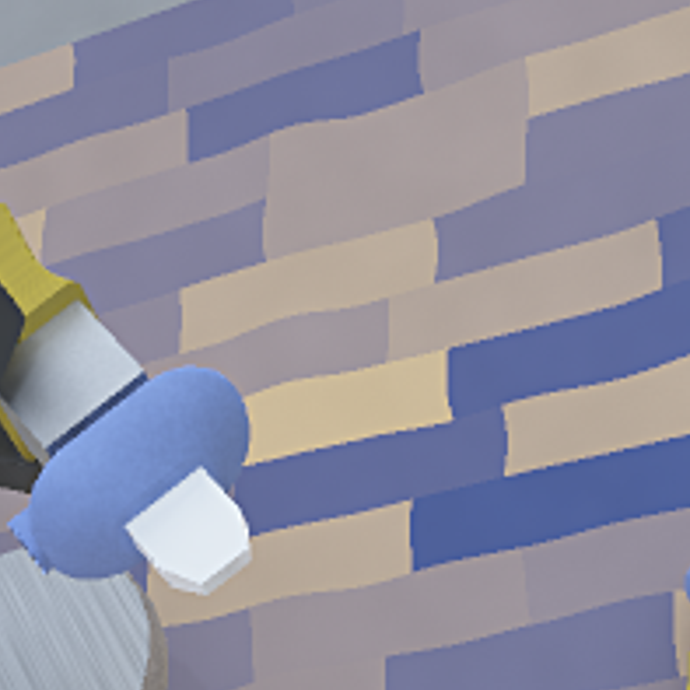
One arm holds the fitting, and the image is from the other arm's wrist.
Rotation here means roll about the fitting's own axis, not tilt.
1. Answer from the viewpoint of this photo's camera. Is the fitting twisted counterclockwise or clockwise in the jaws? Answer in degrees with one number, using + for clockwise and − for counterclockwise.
8.0

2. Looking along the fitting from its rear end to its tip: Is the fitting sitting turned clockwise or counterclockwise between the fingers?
Counterclockwise

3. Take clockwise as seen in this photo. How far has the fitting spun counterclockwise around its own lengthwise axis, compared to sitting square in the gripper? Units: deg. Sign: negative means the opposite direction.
-8.0

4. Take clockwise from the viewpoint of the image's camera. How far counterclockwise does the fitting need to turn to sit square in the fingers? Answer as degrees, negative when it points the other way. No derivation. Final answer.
8.0

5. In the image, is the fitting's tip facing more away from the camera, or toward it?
Toward
